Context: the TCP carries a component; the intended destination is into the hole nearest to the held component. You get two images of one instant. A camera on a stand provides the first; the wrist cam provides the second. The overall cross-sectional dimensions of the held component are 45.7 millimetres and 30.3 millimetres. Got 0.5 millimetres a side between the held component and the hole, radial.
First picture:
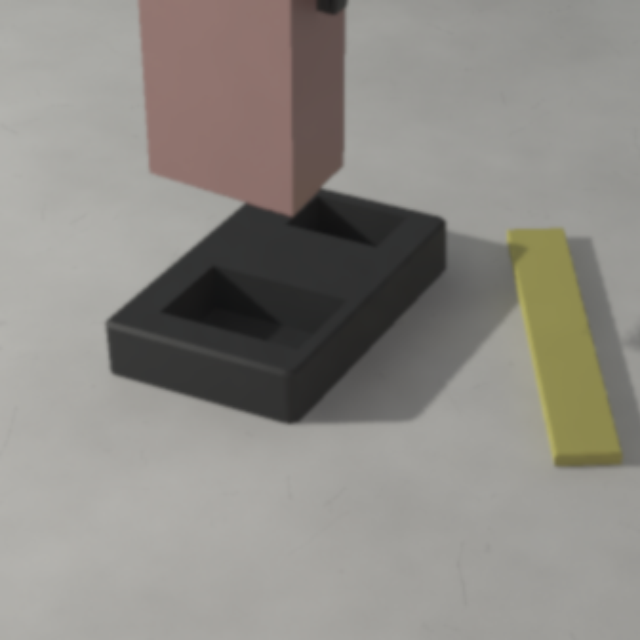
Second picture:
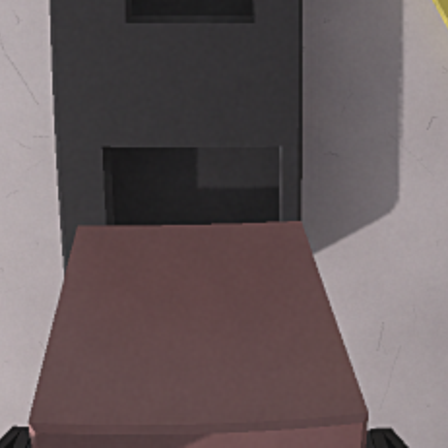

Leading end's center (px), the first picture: [247, 172]
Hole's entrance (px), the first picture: [254, 306]
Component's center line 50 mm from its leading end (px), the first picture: [242, 7]
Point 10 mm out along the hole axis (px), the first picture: [252, 276]
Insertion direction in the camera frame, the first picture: [-0.01, 0.78, 0.62]
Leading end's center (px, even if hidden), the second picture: [191, 286]
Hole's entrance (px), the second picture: [193, 203]
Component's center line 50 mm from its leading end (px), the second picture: [198, 434]
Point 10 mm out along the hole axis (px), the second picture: [191, 217]
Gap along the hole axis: 45.1 mm
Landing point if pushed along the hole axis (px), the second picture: [198, 210]
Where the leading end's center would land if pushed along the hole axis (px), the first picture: [254, 310]
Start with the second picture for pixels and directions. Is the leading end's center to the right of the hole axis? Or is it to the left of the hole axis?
Right
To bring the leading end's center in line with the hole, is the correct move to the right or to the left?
Left
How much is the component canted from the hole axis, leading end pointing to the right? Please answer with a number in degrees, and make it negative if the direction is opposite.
-4
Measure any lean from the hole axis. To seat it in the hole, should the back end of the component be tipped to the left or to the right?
left
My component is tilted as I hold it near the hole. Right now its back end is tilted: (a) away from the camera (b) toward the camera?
a
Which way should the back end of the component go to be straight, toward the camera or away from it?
Toward the camera, by 3°.
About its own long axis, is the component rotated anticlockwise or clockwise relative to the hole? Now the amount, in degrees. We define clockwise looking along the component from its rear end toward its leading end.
0 degrees
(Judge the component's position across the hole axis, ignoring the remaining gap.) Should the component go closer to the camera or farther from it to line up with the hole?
Closer
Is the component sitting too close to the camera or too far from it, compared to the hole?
Too far
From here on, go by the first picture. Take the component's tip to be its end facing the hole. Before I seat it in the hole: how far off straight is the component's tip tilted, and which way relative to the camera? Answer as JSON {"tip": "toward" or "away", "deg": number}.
{"tip": "away", "deg": 4}
